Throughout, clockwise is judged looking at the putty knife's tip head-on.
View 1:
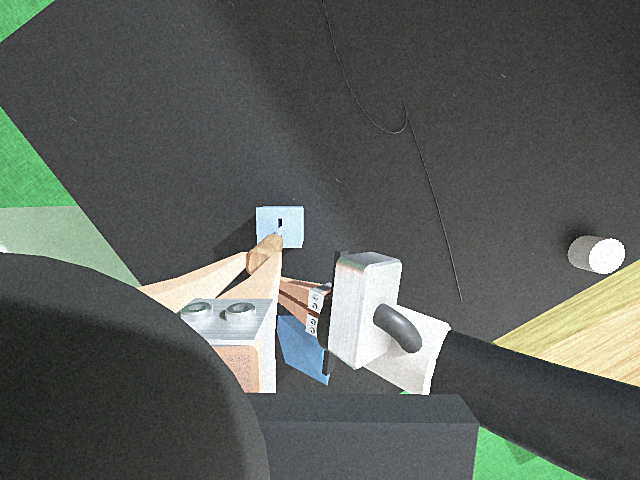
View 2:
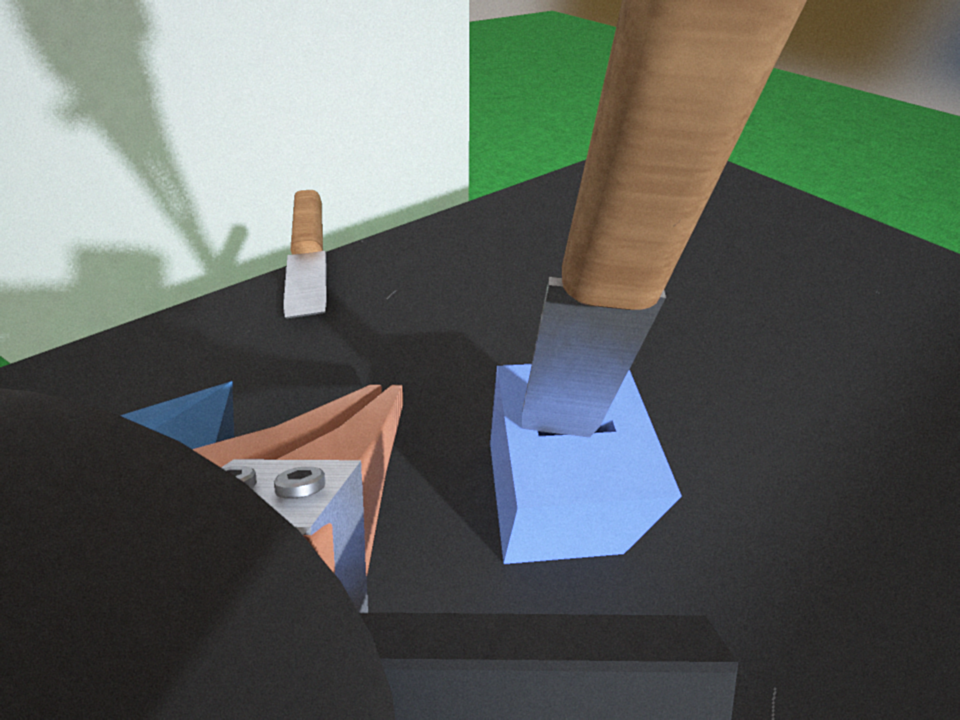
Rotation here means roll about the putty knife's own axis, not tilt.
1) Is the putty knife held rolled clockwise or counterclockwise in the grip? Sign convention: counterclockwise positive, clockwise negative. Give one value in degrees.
12.3
